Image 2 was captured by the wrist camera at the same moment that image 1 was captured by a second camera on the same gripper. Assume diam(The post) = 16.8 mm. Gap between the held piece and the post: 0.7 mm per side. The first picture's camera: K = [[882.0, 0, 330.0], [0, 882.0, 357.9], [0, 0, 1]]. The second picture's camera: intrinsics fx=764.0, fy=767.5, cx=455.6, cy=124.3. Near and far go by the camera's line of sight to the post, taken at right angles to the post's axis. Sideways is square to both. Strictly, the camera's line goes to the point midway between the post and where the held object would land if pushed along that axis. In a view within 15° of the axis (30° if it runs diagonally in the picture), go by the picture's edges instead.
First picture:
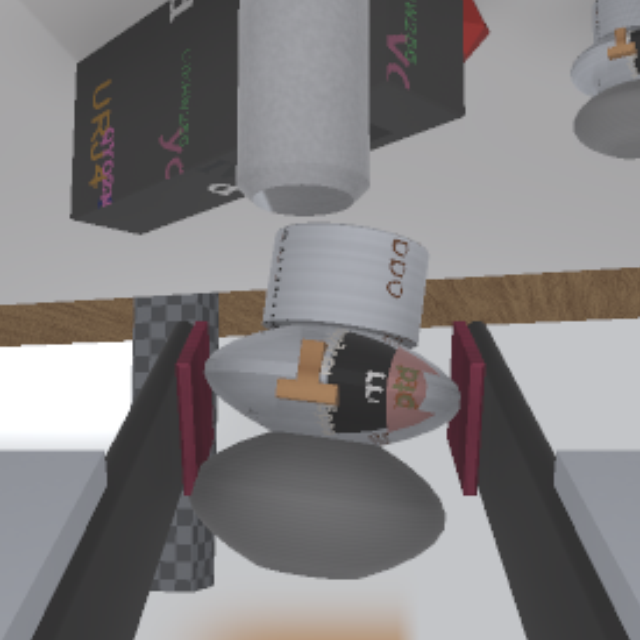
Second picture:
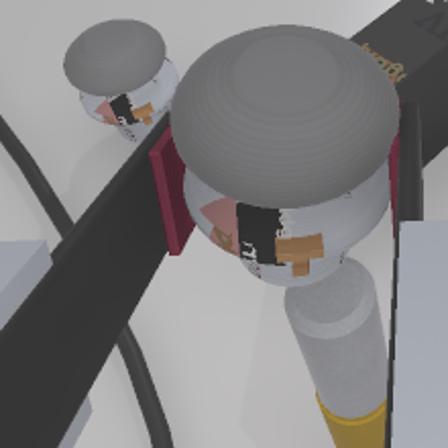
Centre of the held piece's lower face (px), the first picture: [352, 244]
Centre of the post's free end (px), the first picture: [303, 201]
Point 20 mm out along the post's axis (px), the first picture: [302, 358]
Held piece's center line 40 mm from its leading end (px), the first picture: [311, 540]
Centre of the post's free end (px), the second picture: [328, 290]
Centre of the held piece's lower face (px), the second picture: [294, 236]
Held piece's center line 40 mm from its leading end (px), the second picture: [287, 88]
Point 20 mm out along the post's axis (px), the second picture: [312, 232]
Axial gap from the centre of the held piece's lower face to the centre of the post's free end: 0.0030 m
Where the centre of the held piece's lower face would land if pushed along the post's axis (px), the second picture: [297, 245]
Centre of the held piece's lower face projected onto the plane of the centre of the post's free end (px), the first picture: [352, 223]
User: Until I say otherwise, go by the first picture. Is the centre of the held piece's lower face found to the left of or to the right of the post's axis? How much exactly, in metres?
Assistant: Right, 0.0064 m
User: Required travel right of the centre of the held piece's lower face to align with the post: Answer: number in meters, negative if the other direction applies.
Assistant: -0.0064
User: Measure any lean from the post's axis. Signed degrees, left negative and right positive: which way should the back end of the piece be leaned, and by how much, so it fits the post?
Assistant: +8°
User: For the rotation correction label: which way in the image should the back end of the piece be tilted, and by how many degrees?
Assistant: Right, 8°
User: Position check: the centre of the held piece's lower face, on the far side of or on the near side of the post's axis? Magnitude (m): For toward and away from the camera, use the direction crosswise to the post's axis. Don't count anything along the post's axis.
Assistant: Far side, 0.0097 m
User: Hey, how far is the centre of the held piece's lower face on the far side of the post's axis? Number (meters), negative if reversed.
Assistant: 0.0097
